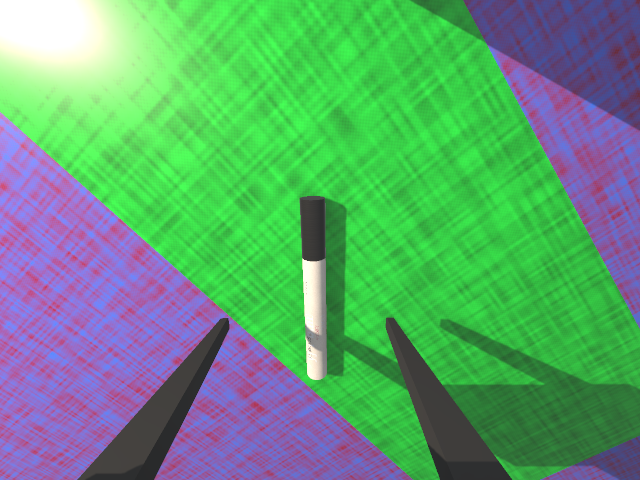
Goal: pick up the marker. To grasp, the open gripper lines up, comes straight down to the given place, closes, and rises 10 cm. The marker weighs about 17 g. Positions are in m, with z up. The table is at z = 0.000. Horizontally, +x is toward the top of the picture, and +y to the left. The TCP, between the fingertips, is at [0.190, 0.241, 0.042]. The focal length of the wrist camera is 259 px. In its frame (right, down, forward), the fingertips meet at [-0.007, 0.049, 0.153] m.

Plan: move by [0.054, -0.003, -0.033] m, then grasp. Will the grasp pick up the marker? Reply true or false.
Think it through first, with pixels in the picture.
Open fingertips: [241, 220] and [385, 219]
Their height above the table: 0.009 m
Way in: clear.
The fingers overlap it by 0.008 m from their tips.
Width at the pads: 0.015 m
Once gripped, the pads press on it about 5° from head-on.
Weight: about 17 g
Center of mass: [314, 294], 0.056 m horizontally from the middle of where it's gripped
The pads can hold that.
Answer: true
